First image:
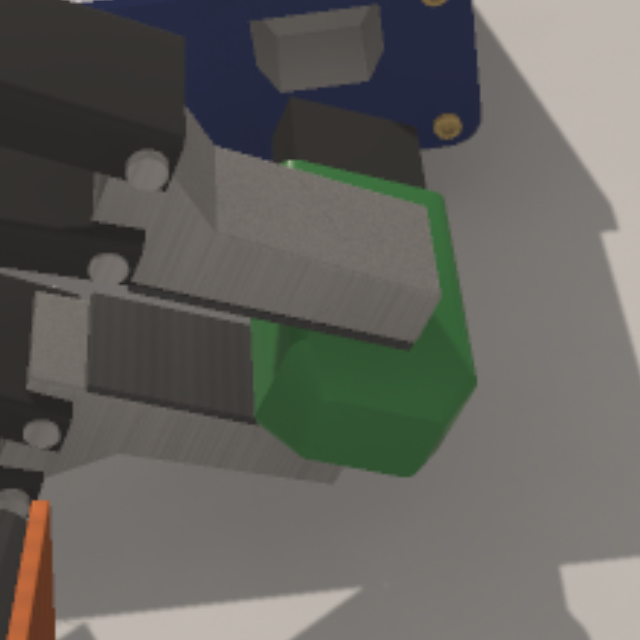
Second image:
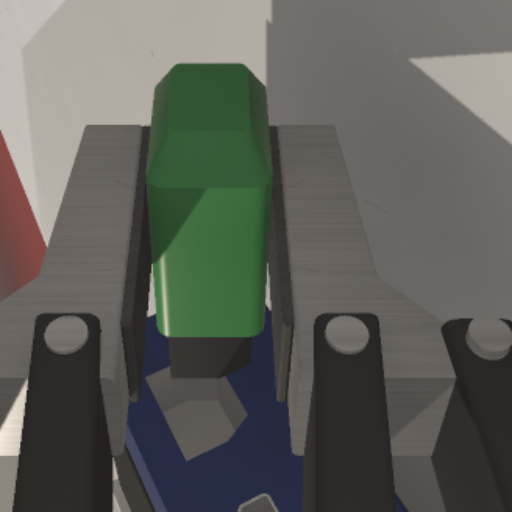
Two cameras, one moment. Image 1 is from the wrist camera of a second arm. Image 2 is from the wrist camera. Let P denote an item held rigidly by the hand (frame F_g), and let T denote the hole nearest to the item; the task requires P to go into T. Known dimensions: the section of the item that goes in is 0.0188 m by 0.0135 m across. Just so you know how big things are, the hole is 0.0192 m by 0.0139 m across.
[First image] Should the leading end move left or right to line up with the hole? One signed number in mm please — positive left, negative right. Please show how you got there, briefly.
Leading end at [336, 144], hole at [319, 50]
Gap along the axis ≈ 17.6 mm
Pushed straight in, it lands at [328, 70]
Its miss has a component of 7.0 px right
Scale that way ≈ 6.68 px/mm
Offset = 7.0 / 6.68 = 1.0 mm
Final answer: 1.0
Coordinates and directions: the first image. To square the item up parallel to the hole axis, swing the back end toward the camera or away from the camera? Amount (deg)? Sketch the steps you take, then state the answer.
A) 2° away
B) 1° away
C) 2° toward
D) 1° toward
If it were straight, the item would be seen about 40° from end-on
It's seen about 42° from end-on
Its back end leans 42 - 40 = 2° away from the camera, so its leading end points toward the camera
Final answer: C
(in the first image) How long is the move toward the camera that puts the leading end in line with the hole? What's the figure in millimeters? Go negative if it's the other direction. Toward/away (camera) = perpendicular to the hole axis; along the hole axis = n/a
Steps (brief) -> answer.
The first image: leading end at [336, 144], hole at [319, 50]
The second image: leading end at [211, 333], hole at [198, 401]
Let g be the gap along the axis, d the offset away from the first image's camera, and s the offset to the right in the first image
s ≈ 1.0 mm
In the first image it looks 13.6 mm out along the axis: 0.59 g + 0.8 d = 13.6
In the second image it looks 3.4 mm across the axis (right is positive): 0.94 d - 0.33 s = 3.4
Solving: g = 17.7 mm, d = 4.0 mm
Final answer: 4.0
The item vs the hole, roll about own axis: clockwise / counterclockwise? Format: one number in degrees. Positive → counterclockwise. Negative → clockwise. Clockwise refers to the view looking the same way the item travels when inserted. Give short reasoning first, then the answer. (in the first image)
Across its leading end, its midline runs from [274, 130] to [398, 159]
Matched to the hole, that would run from [271, 153] to [402, 136]
So it's rolled about 27° clockwise
Final answer: -27
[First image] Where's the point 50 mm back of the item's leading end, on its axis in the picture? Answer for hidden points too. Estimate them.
[368, 422]
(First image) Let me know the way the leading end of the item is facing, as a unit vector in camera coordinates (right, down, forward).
[-0.03, -0.61, 0.79]
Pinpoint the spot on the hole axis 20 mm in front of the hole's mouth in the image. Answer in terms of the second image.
[192, 338]
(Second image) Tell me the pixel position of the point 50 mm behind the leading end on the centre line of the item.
[209, 110]
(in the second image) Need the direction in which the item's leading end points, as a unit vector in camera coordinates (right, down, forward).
[0.00, 0.78, 0.63]
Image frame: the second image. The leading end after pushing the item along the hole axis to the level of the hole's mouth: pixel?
[215, 388]
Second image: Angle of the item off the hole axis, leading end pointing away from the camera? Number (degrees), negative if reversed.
-1
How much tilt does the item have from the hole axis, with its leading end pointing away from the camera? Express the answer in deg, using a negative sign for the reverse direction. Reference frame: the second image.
-1
